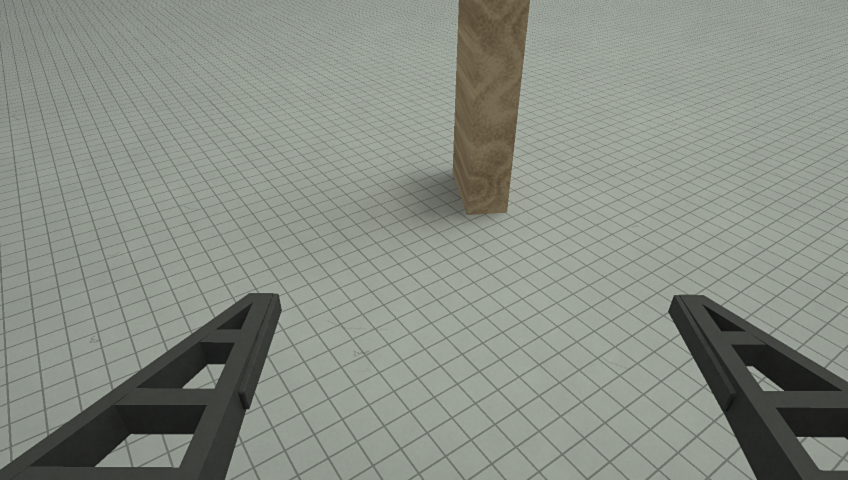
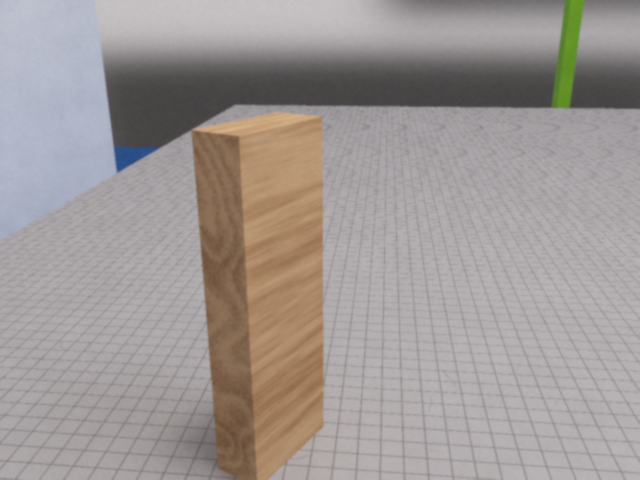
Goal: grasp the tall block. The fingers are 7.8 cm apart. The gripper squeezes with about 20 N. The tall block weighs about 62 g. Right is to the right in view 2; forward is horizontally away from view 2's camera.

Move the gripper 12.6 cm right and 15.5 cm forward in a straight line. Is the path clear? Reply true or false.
false
